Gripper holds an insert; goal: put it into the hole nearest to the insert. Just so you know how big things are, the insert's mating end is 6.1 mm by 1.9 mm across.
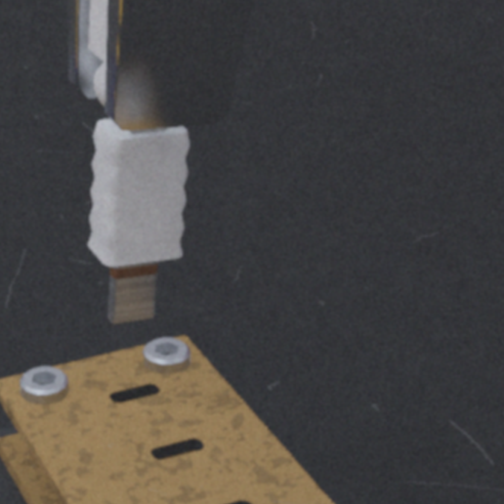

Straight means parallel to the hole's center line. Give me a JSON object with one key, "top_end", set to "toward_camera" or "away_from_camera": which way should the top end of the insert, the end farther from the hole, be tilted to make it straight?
{"top_end": "toward_camera"}
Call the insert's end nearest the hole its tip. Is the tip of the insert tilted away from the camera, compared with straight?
No
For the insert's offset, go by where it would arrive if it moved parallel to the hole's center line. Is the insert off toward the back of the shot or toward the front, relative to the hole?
Toward the front
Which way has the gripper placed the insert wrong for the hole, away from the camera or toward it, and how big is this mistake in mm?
Toward the camera, 4.0 mm.
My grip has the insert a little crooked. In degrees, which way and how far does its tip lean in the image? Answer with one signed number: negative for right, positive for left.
4°
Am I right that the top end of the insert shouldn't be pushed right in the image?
Yes
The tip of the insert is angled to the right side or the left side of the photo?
It is angled to the left side.
